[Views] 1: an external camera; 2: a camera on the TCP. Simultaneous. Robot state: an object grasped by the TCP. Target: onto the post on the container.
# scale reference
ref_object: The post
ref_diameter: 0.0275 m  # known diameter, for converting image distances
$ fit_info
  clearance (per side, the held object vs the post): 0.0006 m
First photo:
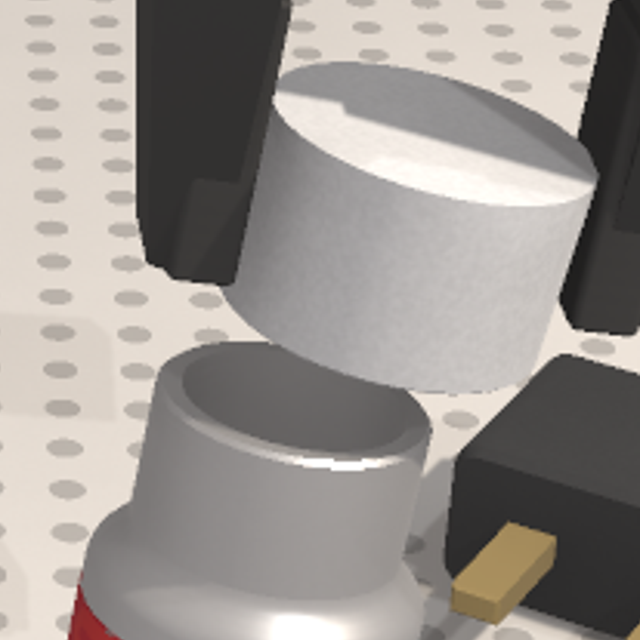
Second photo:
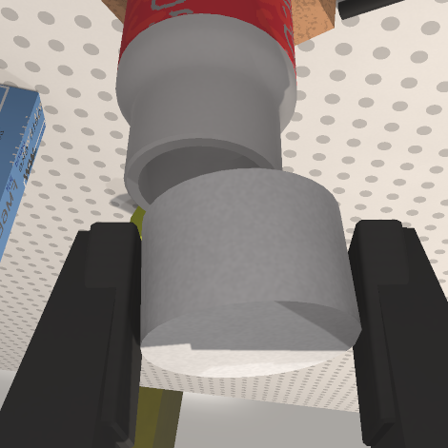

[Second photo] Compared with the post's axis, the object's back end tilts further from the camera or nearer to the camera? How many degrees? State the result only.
1° further
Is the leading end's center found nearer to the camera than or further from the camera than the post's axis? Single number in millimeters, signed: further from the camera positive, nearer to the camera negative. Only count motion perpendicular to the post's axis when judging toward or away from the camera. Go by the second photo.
-2.4
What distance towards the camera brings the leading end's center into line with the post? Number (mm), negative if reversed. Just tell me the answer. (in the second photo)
-2.4
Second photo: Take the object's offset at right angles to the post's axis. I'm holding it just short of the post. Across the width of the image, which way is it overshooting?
To the right.
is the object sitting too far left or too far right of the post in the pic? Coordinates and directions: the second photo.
too far right
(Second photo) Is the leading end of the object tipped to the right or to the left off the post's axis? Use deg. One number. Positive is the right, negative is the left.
-4
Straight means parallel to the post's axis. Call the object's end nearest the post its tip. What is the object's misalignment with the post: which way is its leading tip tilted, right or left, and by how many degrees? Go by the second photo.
Left, 4 degrees
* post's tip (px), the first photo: [294, 399]
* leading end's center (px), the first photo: [375, 316]
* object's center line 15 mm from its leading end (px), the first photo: [418, 181]
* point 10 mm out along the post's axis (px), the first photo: [314, 308]
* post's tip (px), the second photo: [204, 188]
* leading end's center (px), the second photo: [241, 225]
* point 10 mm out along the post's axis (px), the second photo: [202, 237]
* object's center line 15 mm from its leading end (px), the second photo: [249, 311]
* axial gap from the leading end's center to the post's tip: 9.1 mm
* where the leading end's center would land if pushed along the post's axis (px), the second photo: [241, 180]
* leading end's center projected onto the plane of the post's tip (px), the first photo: [357, 398]
